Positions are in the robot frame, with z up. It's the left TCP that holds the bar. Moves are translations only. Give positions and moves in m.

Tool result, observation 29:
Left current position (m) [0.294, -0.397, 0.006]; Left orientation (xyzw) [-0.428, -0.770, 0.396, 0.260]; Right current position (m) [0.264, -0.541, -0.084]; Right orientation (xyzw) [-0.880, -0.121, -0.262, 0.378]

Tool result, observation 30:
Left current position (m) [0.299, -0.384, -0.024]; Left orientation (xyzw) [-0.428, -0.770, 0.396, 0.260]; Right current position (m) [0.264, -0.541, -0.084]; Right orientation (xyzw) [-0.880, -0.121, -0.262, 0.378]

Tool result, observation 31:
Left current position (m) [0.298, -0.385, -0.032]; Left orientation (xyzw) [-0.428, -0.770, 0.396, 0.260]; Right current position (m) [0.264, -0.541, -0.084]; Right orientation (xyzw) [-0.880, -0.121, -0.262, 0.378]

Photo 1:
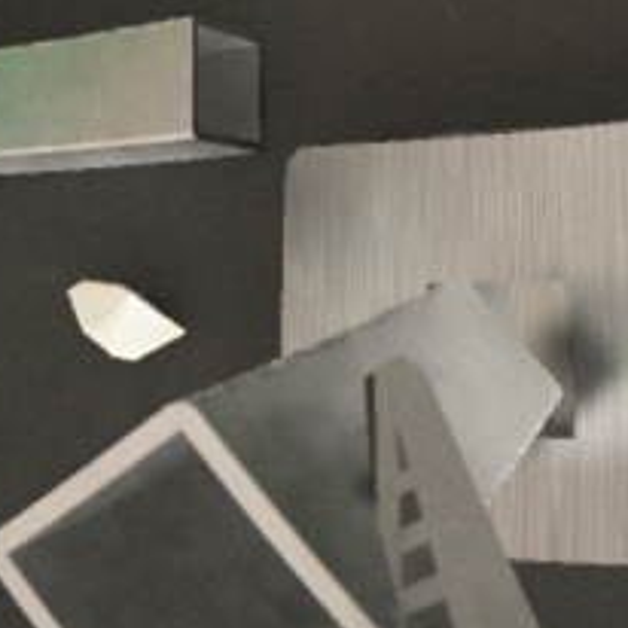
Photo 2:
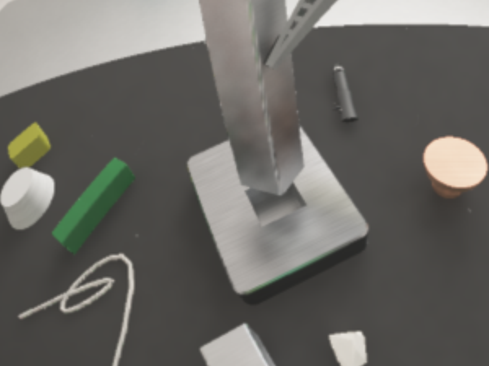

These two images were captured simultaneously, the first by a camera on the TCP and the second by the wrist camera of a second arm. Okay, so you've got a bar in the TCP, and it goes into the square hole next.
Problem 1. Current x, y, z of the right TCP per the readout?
[0.264, -0.541, -0.084]
